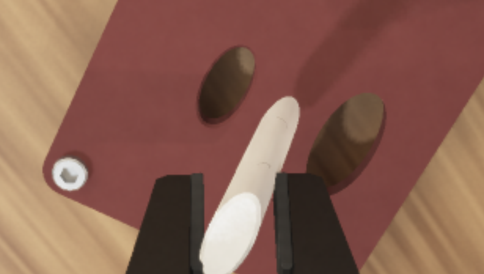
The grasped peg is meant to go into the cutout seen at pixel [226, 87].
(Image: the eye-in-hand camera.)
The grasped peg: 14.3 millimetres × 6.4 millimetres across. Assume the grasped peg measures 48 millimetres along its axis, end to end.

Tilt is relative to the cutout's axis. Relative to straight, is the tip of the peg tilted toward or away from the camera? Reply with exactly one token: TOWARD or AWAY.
AWAY
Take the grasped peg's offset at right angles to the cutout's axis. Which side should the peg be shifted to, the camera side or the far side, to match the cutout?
The camera side, 5.0 mm.
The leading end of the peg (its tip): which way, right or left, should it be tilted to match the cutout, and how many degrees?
Left, 10°
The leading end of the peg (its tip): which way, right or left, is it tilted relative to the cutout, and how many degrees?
Right, 10°
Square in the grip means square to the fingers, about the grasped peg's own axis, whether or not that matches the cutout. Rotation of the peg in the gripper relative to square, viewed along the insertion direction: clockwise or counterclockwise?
Clockwise
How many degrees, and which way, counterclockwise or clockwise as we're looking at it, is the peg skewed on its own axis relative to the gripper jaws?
26 degrees clockwise
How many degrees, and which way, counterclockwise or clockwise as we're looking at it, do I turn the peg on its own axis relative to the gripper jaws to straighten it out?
26 degrees counterclockwise
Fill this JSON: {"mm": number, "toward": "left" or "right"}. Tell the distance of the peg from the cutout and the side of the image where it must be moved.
{"mm": 8.5, "toward": "left"}
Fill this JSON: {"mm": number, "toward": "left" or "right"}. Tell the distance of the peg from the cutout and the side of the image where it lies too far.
{"mm": 8.5, "toward": "right"}
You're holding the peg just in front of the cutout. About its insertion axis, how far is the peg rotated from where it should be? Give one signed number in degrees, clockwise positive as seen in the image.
-2°
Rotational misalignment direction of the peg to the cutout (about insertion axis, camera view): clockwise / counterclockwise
counterclockwise
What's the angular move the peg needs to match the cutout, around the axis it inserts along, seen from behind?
2 degrees clockwise
